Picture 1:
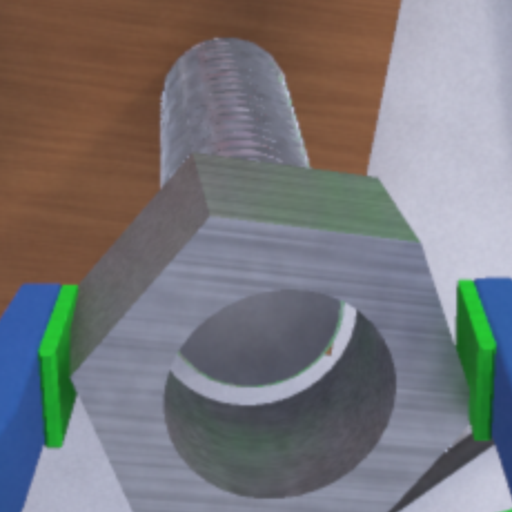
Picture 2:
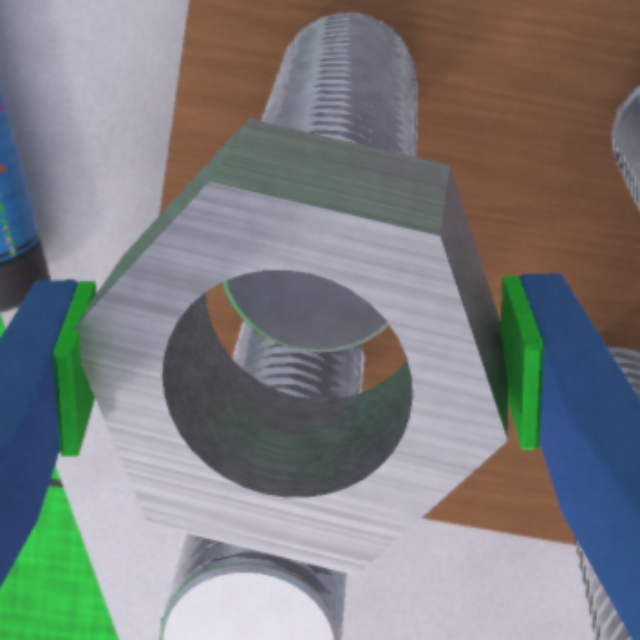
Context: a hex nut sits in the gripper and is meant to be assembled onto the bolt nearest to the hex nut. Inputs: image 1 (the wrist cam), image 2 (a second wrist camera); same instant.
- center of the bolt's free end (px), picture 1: [253, 309]
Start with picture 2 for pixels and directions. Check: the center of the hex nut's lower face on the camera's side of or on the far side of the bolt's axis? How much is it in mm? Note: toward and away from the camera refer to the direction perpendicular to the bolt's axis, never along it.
1.8 mm to the far side
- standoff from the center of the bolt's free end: 4.4 mm
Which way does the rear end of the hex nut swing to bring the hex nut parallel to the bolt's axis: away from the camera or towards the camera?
towards
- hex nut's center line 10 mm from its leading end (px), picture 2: [299, 348]
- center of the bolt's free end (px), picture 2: [317, 263]
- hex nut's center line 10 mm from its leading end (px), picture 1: [270, 359]
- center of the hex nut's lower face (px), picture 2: [315, 299]
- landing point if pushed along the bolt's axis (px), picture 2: [318, 281]
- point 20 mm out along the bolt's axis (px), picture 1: [267, 412]
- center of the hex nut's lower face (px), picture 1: [255, 313]
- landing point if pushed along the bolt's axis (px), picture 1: [252, 293]
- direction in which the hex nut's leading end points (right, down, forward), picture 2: [0.12, -0.31, 0.94]
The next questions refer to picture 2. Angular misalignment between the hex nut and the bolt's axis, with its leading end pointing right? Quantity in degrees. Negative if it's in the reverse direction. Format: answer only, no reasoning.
4
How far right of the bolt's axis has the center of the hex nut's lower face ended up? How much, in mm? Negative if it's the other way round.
0.4
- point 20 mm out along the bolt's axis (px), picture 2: [301, 354]
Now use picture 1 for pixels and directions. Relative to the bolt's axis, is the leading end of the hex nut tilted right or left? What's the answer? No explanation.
left
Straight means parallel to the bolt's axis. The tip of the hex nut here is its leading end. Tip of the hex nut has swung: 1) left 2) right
1
